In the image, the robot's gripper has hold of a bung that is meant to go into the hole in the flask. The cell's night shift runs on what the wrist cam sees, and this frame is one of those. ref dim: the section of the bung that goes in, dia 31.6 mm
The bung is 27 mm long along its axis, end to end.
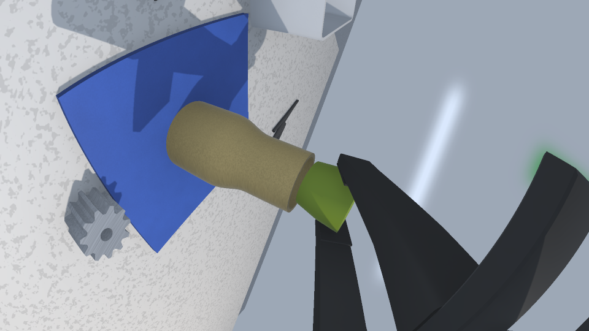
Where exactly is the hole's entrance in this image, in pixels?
(301, 183)
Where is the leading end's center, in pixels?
(308, 182)
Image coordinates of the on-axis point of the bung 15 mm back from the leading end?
(332, 194)
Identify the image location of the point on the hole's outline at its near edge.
(296, 181)
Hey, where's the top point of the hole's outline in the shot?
(313, 157)
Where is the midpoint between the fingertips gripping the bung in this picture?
(341, 193)
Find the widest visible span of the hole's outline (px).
57
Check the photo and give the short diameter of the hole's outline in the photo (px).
11
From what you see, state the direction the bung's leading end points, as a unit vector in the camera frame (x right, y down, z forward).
[-0.84, -0.43, 0.32]
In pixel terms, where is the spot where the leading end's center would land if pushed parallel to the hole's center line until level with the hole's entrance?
(302, 179)
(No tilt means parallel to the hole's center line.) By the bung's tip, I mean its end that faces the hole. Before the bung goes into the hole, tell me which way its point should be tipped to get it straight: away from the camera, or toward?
Toward
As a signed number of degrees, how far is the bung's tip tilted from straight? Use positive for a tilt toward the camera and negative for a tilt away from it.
-4°
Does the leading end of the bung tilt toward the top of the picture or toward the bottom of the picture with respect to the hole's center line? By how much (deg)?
5° up
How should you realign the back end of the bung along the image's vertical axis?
Tilt it up
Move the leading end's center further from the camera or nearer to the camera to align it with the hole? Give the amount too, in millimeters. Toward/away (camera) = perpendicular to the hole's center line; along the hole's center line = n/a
Hard to tell from this view: probably between 7.0 mm nearer and 6.0 mm further. I'd look again from closer, or from another side.
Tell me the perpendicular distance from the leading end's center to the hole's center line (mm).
2.6
